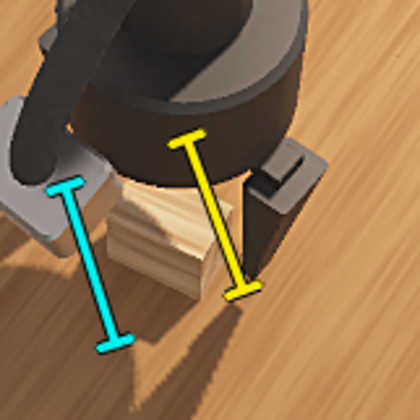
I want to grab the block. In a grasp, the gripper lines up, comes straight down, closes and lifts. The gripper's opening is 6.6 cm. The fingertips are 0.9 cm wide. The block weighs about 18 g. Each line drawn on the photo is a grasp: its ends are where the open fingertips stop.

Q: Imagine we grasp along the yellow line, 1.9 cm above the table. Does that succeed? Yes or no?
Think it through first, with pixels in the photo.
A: Open fingertips: [187, 138] and [243, 290]
Way in: clear.
The fingers overlap it by 1.4 cm from their tips.
They meet a corner or a slope.
That's too steep for friction to hold.
Answer: No
